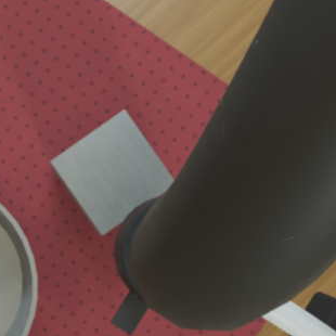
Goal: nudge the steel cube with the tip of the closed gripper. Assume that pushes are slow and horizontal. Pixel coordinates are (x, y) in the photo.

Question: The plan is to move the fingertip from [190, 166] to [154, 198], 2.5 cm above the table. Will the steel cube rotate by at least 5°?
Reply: Yes.
